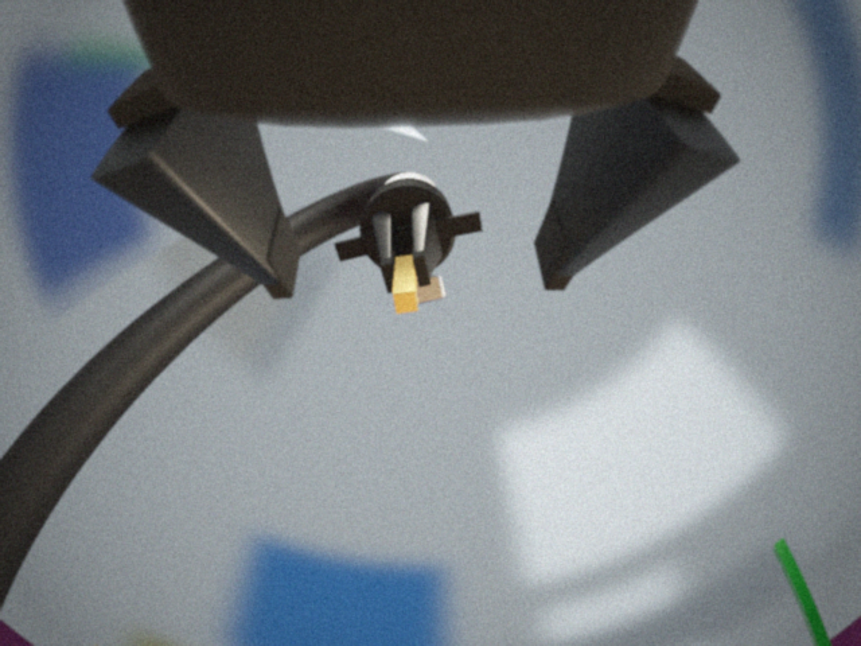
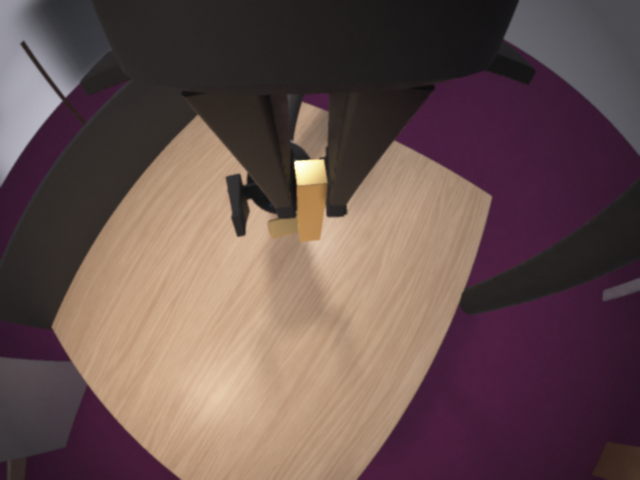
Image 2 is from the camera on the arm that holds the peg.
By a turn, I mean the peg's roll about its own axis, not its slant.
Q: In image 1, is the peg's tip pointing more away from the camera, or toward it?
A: toward
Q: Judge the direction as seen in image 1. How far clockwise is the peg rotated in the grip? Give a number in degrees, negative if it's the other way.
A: +5.0
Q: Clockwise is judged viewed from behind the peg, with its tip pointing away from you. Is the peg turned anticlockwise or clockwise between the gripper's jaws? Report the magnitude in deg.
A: anticlockwise, 5.0 degrees
